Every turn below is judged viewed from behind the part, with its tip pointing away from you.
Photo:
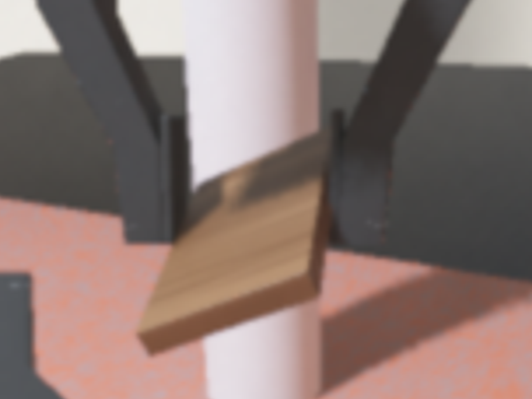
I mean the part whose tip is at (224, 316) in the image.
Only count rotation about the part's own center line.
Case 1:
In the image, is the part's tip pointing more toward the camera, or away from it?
Toward

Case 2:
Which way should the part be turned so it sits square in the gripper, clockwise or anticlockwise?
Anticlockwise

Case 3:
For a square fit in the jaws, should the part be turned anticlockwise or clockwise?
Anticlockwise
